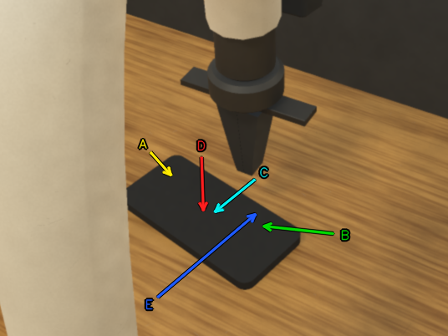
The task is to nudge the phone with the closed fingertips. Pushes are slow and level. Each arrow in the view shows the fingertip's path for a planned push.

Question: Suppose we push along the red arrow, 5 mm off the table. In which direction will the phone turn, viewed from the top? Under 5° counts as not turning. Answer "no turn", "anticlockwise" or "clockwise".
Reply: anticlockwise
